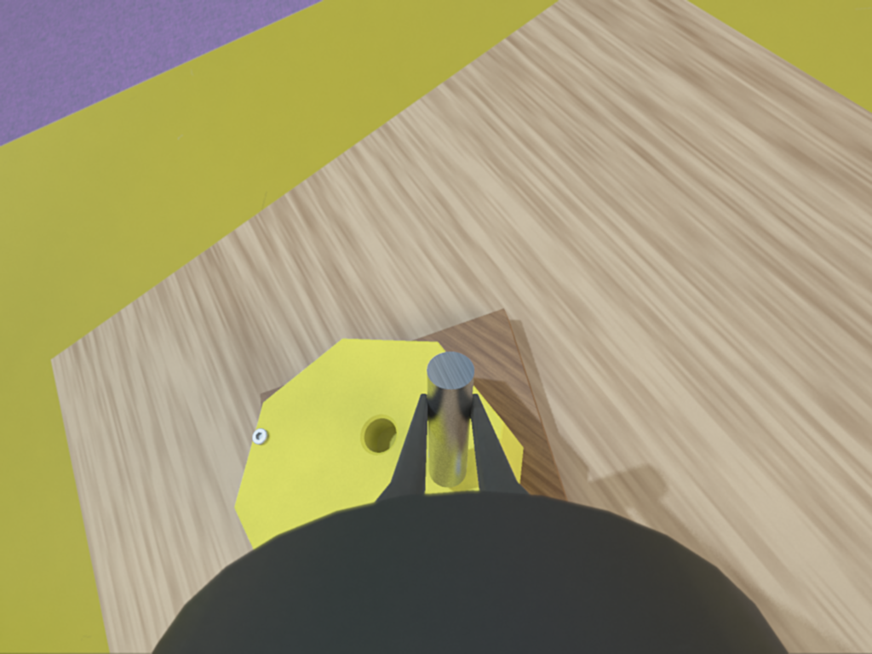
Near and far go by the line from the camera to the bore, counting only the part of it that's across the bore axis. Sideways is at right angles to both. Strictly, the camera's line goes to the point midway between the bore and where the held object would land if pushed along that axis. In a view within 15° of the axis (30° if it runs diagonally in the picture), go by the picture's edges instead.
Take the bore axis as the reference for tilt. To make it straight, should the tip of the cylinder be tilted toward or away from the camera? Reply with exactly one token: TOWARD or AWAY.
TOWARD

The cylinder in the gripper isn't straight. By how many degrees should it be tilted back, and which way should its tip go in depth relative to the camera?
5°, tip toward the camera

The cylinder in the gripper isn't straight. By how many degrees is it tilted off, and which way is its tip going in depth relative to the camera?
5°, tip away from the camera

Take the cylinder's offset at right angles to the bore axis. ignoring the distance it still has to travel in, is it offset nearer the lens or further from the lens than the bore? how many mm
nearer the lens, 30.4 mm

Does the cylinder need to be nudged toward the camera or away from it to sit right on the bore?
Away from it

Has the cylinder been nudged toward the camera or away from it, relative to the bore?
Toward it

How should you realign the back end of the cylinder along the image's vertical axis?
Tilt it down

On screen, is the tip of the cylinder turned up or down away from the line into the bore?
down

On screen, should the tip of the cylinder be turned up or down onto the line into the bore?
up
